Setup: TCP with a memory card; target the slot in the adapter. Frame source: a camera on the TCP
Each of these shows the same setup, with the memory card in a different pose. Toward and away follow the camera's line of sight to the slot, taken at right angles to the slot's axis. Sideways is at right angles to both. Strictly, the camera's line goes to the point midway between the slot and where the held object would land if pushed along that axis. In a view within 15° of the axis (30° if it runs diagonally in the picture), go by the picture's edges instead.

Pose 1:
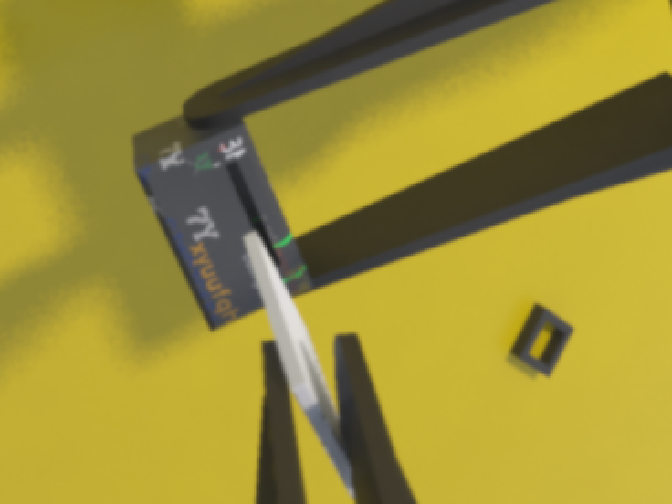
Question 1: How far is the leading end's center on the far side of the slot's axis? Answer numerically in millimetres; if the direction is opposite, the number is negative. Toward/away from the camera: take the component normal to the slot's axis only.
+0.1

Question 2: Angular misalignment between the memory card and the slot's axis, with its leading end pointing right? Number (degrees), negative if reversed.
-1

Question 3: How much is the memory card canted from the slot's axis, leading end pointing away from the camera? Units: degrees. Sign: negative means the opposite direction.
-9

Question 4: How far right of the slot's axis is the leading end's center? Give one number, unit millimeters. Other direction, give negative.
0.0
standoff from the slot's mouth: 23.9 mm

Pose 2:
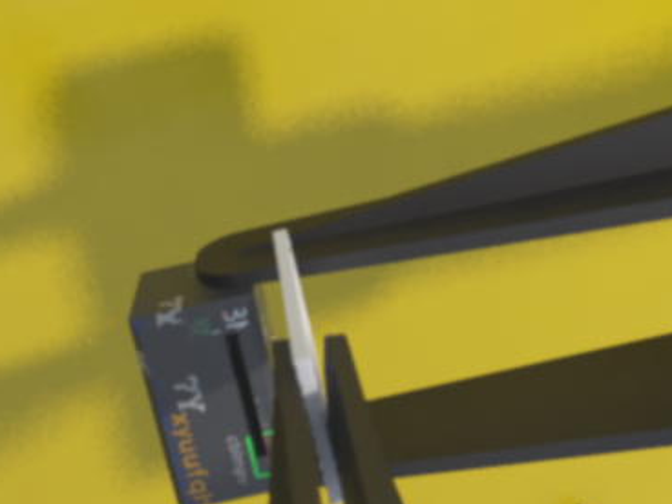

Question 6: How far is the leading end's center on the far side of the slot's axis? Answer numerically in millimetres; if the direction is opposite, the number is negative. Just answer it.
-20.9

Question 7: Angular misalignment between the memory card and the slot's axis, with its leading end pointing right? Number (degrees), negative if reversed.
-3

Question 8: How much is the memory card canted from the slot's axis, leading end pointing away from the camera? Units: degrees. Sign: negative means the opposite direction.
-7

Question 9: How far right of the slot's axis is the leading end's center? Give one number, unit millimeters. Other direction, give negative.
+8.8
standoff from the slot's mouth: 3.1 mm

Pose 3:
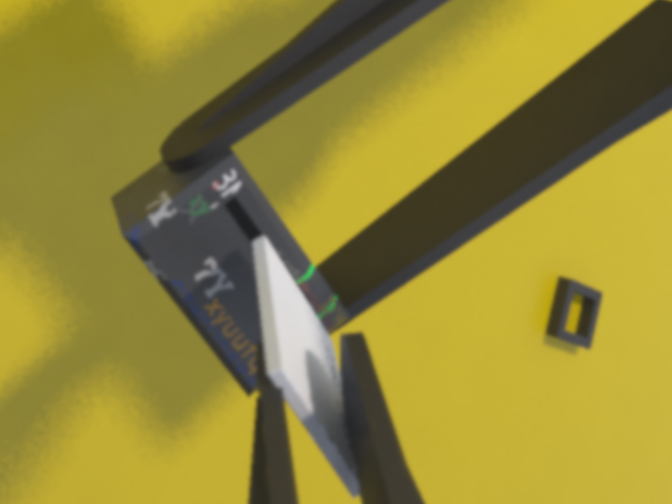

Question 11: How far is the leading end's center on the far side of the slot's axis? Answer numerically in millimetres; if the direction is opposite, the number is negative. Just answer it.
+6.9

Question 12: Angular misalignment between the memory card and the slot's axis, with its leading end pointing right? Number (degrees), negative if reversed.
+14

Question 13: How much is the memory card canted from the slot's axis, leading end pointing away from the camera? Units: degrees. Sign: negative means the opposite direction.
0

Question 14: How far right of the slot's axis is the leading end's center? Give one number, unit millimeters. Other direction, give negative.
+0.1
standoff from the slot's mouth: 2.9 mm

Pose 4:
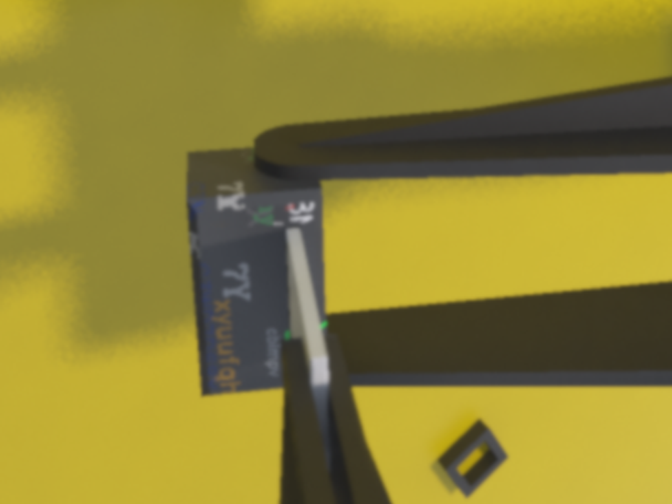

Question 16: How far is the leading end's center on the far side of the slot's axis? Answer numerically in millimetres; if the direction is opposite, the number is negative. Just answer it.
0.0

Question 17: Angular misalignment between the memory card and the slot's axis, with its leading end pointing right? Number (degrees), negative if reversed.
0

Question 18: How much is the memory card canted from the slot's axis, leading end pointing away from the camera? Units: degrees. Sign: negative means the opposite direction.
0

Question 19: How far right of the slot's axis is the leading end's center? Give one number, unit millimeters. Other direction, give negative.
0.0
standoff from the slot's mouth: 0.1 mm

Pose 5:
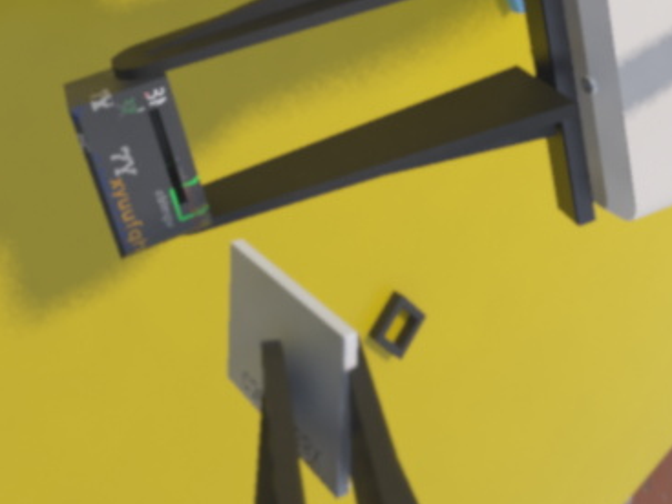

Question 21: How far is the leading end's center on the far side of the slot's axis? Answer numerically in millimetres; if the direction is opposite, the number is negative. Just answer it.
+3.4

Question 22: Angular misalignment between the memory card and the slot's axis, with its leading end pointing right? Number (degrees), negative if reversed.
-14

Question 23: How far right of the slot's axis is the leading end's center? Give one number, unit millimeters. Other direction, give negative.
0.0
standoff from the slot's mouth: 55.4 mm

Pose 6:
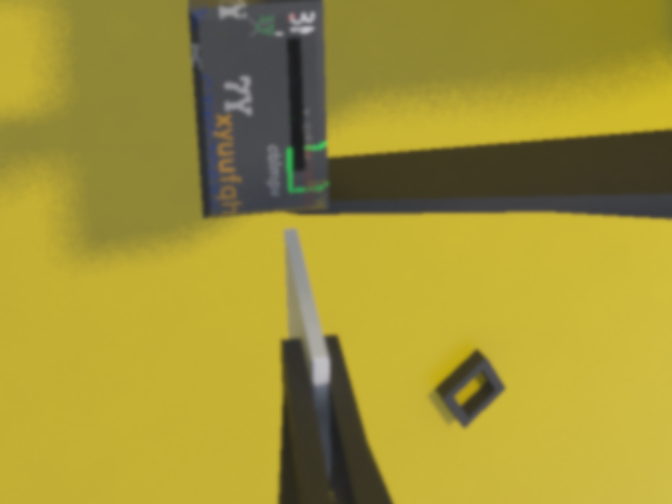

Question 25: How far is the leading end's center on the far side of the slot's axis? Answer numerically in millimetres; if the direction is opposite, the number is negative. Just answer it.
+28.6

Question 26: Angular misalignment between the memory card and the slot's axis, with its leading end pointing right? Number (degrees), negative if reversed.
-1

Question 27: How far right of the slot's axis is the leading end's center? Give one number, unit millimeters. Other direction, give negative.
-7.5
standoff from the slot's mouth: 9.2 mm

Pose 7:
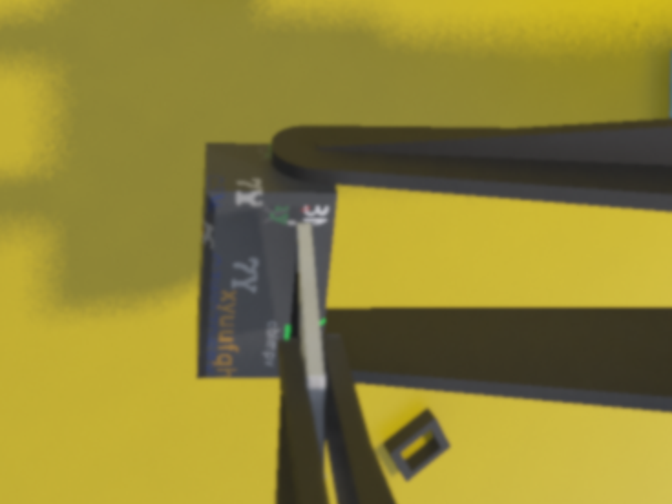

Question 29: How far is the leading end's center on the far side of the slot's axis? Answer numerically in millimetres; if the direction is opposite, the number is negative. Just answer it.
-4.6

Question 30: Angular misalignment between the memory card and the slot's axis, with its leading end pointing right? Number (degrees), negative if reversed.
+4

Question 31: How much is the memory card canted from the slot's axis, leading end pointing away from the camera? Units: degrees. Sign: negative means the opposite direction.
-3

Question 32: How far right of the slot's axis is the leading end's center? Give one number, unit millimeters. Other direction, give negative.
+1.1
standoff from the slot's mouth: 4.7 mm

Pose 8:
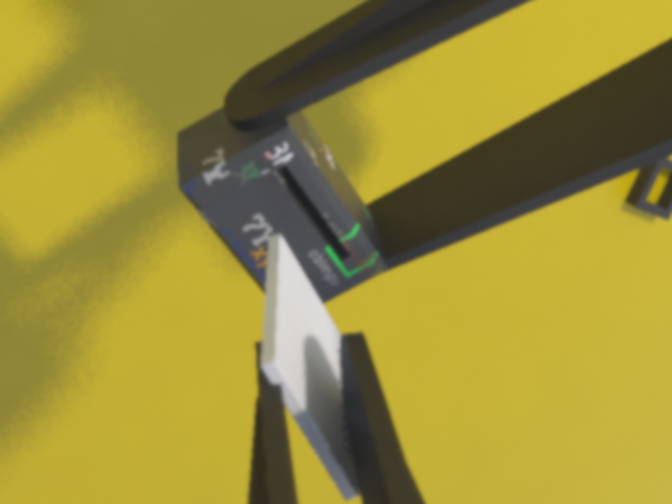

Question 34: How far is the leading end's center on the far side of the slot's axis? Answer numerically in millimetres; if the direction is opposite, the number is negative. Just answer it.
+5.6

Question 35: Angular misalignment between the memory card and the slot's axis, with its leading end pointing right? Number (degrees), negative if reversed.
+6

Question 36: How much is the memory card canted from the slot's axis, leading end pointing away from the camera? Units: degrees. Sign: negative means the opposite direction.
+11

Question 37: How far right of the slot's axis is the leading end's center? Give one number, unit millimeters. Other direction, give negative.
-3.8
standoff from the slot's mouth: 12.2 mm
